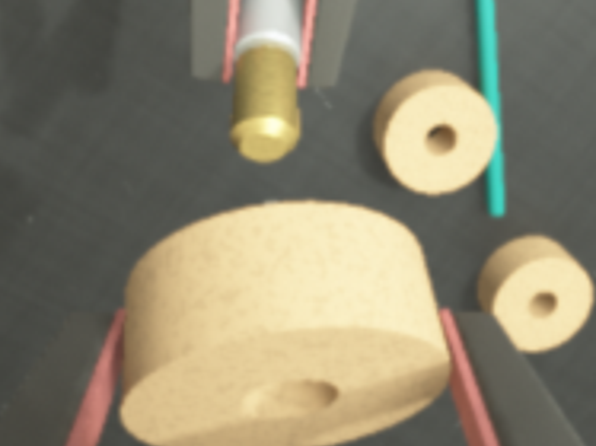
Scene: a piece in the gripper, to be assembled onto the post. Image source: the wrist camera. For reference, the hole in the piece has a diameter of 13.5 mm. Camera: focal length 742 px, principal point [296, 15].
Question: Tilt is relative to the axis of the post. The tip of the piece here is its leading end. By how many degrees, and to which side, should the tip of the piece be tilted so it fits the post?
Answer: 7° to the right

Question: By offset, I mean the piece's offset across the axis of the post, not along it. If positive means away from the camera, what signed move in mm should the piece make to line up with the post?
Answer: +8.3 mm

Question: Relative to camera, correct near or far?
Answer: Far

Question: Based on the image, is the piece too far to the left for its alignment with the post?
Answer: No
